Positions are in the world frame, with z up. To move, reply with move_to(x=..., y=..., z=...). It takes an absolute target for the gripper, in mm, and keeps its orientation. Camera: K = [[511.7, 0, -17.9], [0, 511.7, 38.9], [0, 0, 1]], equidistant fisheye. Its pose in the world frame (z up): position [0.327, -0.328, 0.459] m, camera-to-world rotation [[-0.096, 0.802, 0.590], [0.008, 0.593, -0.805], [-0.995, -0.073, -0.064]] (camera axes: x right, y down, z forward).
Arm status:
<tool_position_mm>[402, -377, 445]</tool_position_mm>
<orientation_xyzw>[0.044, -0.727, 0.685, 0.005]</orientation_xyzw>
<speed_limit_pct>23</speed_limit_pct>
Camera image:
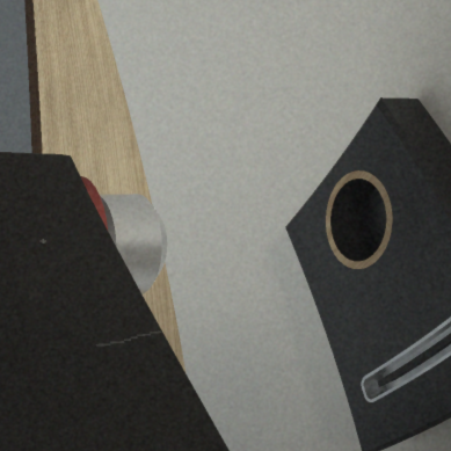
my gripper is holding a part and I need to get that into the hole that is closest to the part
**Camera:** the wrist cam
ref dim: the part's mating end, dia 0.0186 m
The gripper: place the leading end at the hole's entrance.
move_to(x=401, y=-377, z=392)
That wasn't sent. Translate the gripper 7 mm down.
move_to(x=402, y=-377, z=438)
